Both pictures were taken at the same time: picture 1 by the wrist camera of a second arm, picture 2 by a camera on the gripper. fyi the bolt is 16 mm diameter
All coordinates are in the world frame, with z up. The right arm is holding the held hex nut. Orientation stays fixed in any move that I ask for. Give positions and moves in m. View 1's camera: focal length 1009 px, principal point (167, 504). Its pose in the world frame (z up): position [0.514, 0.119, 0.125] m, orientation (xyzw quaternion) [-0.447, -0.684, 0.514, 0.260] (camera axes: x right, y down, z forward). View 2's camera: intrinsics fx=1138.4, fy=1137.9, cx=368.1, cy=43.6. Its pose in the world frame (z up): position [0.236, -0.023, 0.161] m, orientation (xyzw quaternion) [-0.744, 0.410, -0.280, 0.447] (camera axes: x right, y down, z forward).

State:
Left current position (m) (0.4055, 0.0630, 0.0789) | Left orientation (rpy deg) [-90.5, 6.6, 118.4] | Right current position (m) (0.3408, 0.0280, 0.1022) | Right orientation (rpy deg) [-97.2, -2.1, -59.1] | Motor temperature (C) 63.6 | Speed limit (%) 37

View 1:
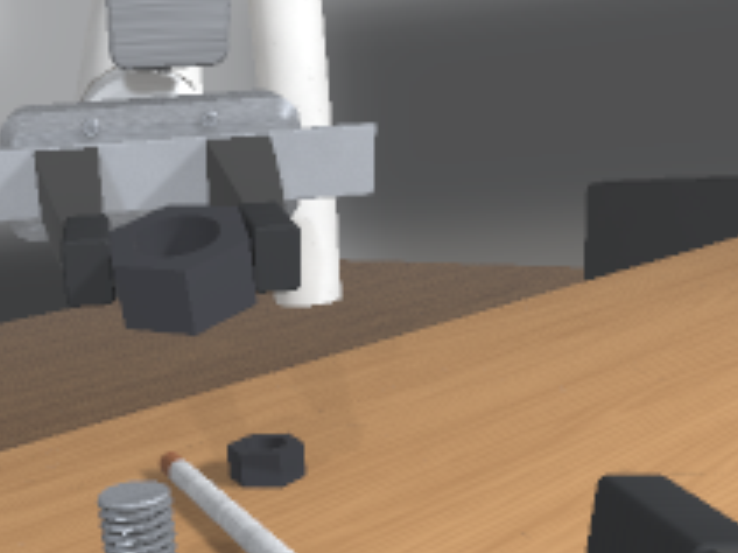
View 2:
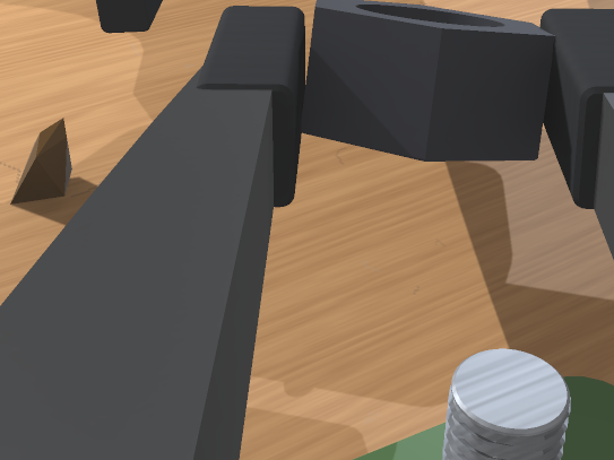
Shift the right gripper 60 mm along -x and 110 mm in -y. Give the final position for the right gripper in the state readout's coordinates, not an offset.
(0.2808, -0.0820, 0.1022)
